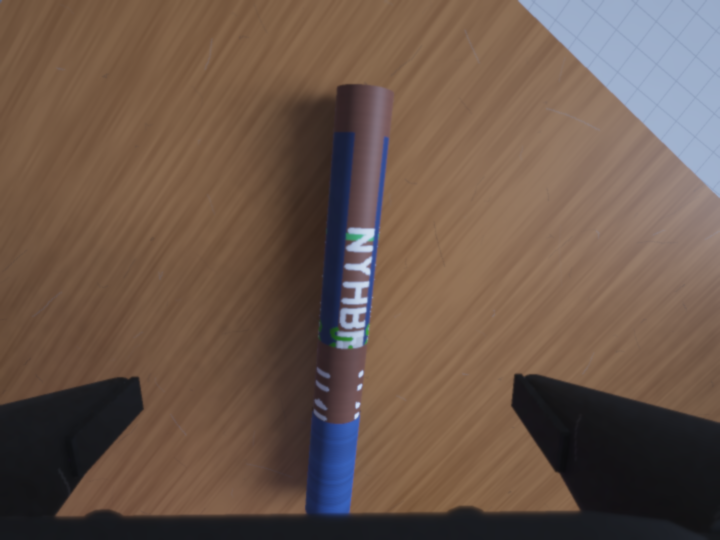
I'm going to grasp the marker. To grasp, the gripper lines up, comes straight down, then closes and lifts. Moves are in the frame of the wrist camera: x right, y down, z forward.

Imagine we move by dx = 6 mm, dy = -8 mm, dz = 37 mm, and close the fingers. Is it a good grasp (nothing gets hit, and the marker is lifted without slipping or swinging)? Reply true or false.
true

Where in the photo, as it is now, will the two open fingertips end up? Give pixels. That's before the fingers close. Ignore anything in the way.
[222, 331] and [486, 330]

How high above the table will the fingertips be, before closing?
5 mm
